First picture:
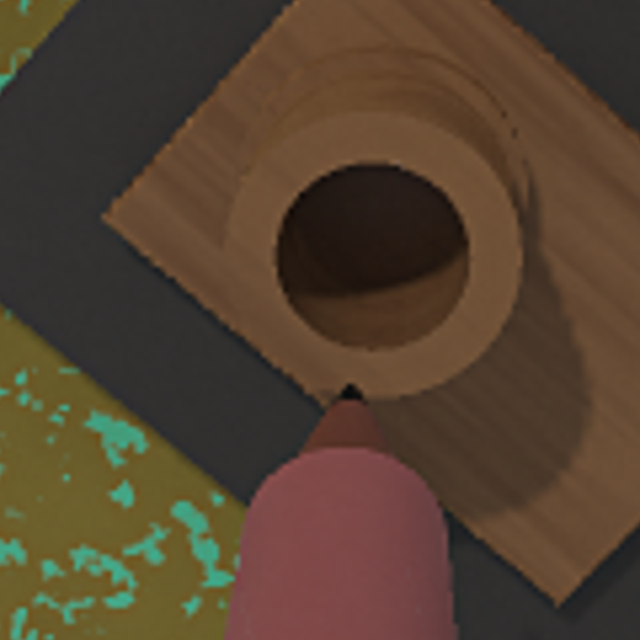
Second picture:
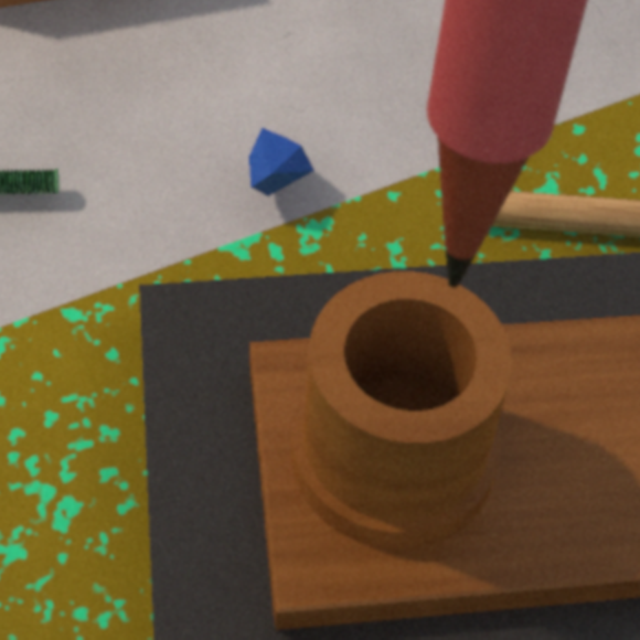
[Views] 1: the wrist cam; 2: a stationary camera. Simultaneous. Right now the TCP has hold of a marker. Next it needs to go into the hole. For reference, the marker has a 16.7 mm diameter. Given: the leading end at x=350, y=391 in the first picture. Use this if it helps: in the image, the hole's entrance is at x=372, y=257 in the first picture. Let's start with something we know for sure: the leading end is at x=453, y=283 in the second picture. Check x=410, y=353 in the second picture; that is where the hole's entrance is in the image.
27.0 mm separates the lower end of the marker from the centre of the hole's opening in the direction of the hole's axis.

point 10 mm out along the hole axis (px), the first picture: x=369, y=283
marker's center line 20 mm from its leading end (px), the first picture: x=347, y=467
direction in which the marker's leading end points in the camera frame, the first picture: [-0.02, -0.26, 0.97]
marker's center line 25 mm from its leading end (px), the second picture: x=477, y=172
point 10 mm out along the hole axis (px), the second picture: x=416, y=319
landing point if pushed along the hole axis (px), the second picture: x=434, y=380
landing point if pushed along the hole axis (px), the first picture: x=361, y=310
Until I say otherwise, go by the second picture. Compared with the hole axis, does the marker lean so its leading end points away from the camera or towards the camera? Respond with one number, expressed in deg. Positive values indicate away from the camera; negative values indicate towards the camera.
-1.6
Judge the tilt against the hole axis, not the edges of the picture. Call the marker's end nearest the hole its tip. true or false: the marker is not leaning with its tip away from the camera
true
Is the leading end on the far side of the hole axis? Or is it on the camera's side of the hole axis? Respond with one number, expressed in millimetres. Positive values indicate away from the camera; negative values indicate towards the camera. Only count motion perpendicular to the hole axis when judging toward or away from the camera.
-4.3
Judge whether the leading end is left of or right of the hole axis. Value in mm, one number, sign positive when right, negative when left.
4.7
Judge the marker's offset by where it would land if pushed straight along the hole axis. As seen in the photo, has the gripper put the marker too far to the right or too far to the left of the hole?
It has put it too far to the right.
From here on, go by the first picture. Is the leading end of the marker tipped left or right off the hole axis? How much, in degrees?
1.8° left
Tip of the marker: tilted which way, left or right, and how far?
1.8° to the left
